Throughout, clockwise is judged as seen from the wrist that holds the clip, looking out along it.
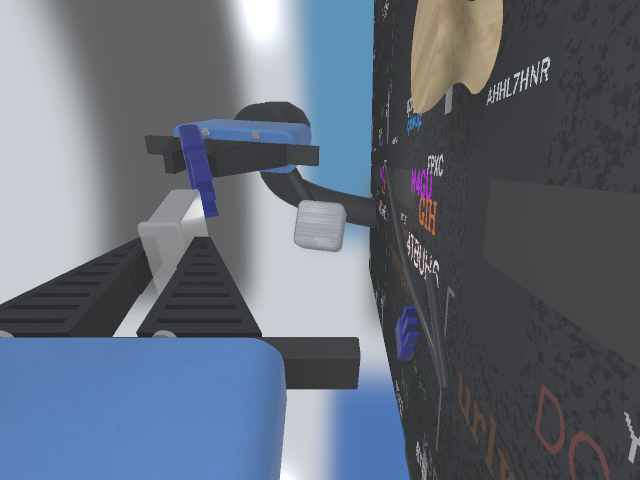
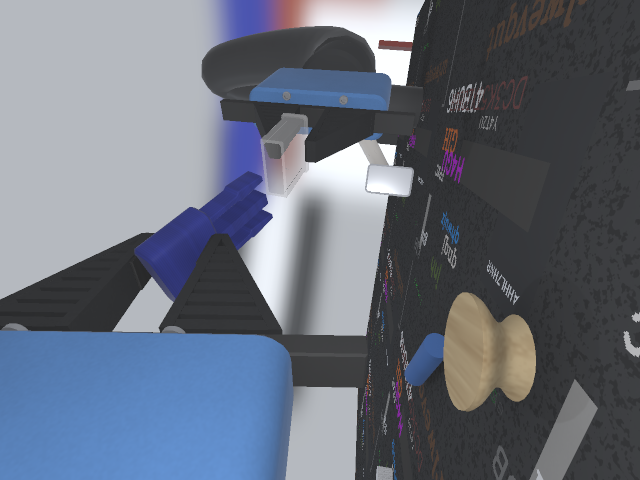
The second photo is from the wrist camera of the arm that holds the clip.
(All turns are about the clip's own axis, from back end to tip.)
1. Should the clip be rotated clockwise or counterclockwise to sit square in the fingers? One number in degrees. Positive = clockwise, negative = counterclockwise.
5.8
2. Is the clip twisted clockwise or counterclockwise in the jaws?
Counterclockwise
